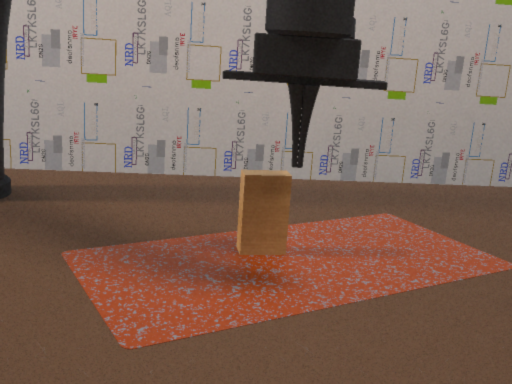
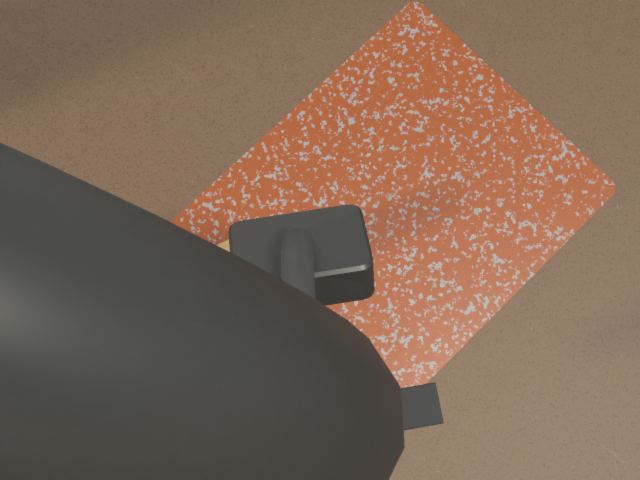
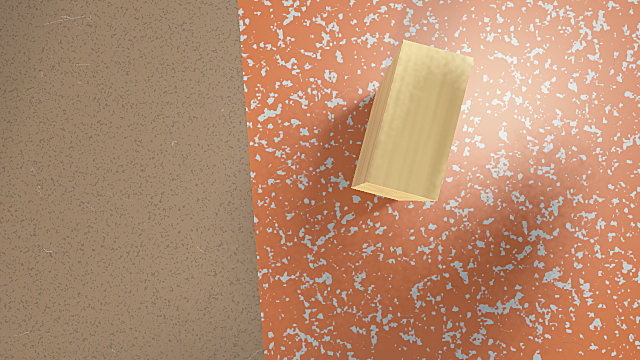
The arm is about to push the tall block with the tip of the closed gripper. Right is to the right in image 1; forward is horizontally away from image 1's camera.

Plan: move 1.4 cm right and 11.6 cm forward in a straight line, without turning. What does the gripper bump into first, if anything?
Nothing
